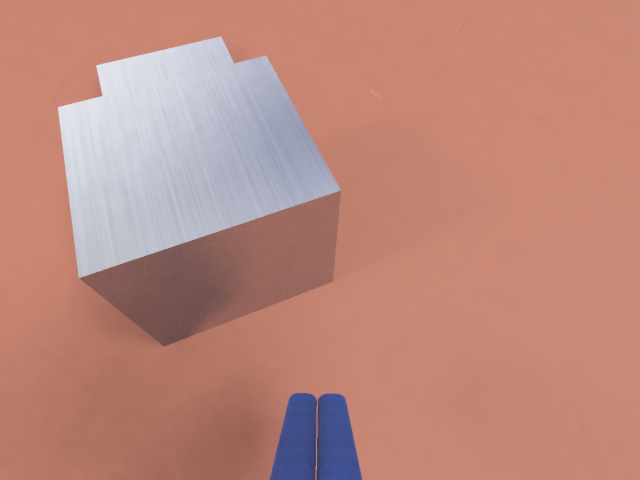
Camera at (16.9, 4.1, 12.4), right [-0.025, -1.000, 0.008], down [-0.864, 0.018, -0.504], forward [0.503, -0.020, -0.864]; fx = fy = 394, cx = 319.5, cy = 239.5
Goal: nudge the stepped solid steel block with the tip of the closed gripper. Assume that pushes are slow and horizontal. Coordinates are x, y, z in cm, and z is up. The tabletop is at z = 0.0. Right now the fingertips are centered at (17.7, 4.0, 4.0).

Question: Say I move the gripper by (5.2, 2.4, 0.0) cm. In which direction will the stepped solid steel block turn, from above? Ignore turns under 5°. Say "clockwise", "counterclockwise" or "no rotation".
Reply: no rotation

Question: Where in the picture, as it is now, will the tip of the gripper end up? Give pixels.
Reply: (219, 204)

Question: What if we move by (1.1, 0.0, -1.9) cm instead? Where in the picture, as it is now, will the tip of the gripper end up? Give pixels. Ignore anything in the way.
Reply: (315, 380)

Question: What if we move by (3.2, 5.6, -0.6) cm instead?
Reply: (86, 289)

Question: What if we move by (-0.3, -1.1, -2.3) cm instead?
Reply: (364, 445)
